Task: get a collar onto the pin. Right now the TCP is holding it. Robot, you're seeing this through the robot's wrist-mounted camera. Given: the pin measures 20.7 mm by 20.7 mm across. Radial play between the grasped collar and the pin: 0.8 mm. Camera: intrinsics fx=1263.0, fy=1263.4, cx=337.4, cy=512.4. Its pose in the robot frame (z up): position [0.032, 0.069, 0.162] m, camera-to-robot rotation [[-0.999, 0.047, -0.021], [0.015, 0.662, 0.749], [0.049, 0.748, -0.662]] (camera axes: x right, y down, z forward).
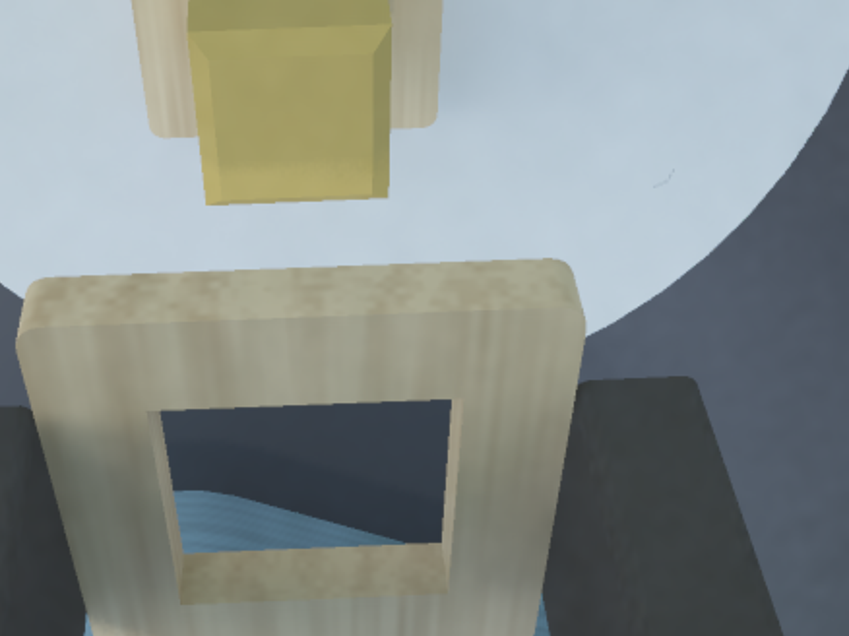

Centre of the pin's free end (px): (294, 130)
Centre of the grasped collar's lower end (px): (308, 458)
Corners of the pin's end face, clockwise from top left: (208, 60), (373, 53), (372, 194), (221, 200)
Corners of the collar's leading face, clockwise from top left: (20, 275), (576, 254), (523, 595), (105, 612)
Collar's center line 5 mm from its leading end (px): (310, 505)
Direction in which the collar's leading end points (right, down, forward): [-0.04, -0.75, 0.66]
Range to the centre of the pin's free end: 13.9 cm
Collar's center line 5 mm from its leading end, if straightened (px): (310, 505)
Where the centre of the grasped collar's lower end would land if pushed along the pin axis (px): (292, 124)

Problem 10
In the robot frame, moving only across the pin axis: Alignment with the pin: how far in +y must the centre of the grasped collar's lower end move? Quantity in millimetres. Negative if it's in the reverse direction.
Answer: +0.7

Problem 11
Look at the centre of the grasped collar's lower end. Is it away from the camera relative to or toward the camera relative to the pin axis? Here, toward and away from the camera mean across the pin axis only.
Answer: Toward

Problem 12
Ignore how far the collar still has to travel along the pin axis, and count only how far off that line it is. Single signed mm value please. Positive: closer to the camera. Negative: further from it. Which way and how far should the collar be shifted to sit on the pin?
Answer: -0.7

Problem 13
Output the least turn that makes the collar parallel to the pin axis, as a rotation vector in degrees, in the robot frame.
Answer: [0, 0, 0]

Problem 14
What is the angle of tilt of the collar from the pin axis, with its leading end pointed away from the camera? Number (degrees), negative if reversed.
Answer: +0.1

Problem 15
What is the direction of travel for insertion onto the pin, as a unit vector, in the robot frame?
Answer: [0.00, 0.00, -1.00]

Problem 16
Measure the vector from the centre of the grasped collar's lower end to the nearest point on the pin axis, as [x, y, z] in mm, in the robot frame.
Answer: [-0.1, 0.7, 0.0]
